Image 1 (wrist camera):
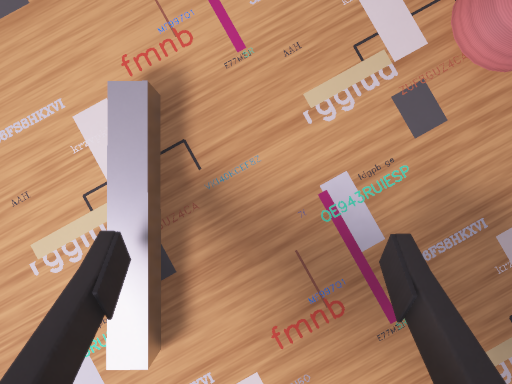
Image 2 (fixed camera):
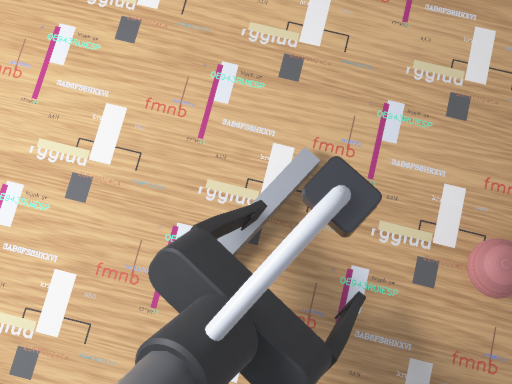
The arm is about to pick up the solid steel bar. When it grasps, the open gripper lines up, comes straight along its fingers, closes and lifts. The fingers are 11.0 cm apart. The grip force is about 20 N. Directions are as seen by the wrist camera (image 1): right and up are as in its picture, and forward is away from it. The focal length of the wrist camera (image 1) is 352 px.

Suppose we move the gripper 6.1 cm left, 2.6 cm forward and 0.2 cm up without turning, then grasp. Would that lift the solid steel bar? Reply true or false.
true

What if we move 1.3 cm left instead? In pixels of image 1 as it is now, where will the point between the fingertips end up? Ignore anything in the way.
(225, 245)
